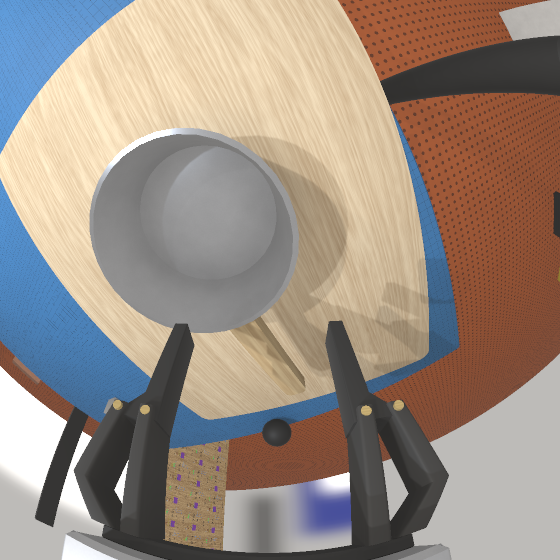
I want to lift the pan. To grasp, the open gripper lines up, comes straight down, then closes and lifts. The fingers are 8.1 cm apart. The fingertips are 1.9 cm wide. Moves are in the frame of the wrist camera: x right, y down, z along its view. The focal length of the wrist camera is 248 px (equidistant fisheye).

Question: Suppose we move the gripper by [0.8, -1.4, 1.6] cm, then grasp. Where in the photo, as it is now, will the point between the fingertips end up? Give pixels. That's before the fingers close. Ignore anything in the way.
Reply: [272, 308]

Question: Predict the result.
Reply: The fingers miss it, and close on air.

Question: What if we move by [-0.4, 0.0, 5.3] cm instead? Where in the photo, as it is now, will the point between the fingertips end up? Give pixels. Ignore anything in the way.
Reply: [258, 320]

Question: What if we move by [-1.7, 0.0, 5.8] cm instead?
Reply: [242, 319]

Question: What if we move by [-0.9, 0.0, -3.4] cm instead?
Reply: [230, 351]

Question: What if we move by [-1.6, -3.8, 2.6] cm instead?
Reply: [237, 271]

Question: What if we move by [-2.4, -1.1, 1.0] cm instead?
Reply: [221, 314]

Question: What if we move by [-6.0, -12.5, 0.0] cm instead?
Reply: [173, 144]

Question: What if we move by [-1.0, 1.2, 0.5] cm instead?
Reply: [243, 351]

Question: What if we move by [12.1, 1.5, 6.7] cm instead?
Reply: [397, 330]
